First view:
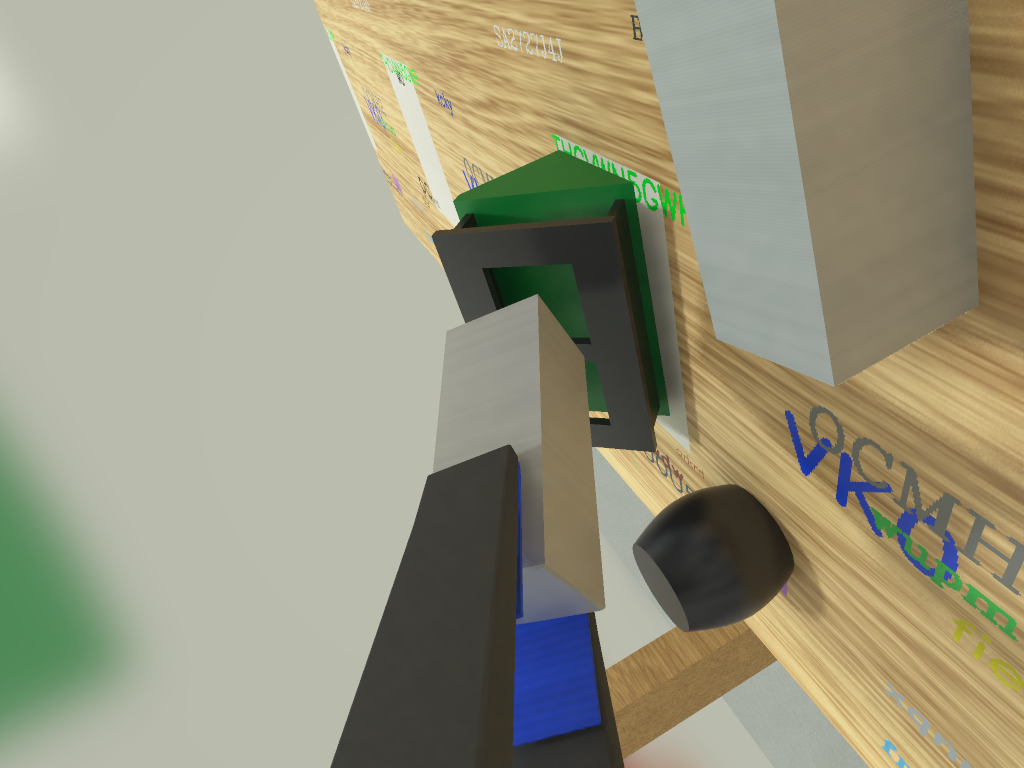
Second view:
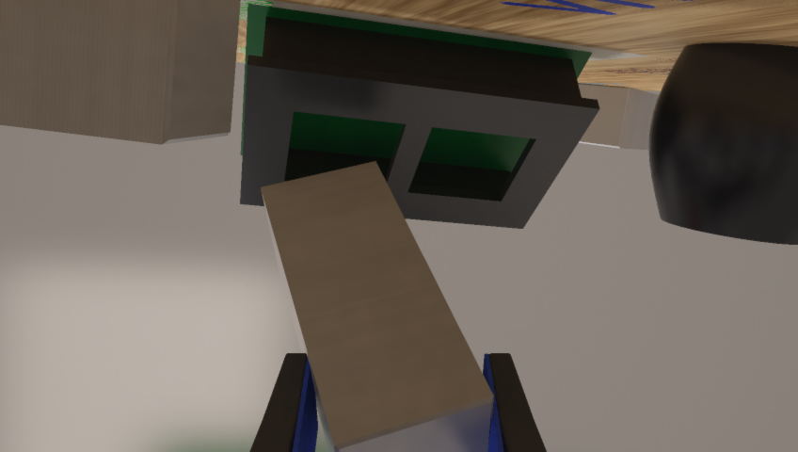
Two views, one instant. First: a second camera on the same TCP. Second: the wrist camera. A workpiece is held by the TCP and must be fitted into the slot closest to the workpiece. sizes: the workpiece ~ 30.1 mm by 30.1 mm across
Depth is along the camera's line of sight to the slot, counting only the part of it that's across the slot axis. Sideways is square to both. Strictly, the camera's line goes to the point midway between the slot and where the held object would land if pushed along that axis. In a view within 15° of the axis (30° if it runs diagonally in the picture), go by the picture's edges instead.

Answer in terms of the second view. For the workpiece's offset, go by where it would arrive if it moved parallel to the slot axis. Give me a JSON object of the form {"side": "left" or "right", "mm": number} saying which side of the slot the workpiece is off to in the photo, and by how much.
{"side": "left", "mm": 4.7}
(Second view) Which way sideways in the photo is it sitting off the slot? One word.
left
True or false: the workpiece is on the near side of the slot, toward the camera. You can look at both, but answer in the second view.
True
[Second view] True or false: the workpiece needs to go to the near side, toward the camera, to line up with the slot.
False
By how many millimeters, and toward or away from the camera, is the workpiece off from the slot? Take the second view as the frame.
4.6 mm toward the camera.
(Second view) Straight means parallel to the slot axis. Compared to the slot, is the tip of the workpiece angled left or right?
Left.
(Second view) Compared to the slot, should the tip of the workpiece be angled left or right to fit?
Right.
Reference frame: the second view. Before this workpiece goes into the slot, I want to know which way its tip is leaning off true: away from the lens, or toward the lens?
Away from the lens
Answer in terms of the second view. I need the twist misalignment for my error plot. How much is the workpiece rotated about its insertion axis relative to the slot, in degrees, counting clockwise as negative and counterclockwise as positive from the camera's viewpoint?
12°
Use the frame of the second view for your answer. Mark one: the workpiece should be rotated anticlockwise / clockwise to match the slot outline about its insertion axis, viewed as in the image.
clockwise
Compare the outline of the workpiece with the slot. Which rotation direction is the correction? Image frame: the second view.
Clockwise
